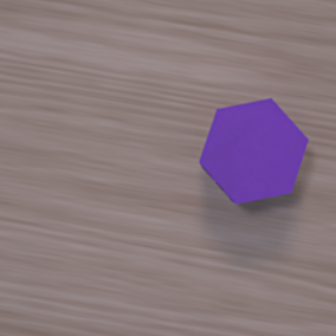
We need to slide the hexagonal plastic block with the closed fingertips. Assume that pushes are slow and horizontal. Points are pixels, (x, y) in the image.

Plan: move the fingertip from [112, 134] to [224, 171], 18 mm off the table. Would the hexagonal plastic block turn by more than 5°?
Yes.

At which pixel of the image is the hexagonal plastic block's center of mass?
[250, 154]

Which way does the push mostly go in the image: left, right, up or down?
right
